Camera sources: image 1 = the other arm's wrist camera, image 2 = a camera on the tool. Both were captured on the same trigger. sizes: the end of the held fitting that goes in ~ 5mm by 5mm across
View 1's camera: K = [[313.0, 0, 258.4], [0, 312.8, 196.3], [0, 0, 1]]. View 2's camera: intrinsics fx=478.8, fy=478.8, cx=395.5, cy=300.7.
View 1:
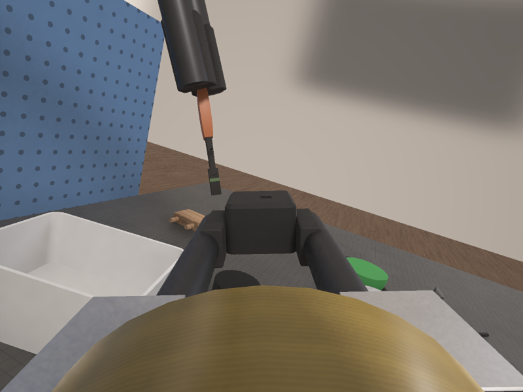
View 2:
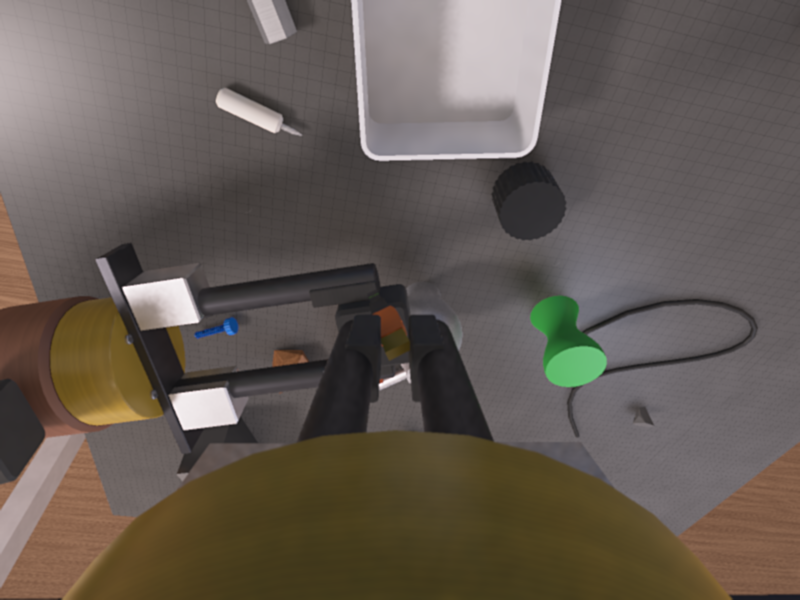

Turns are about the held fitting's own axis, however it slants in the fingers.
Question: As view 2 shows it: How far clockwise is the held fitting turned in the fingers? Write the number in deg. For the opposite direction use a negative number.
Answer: -24
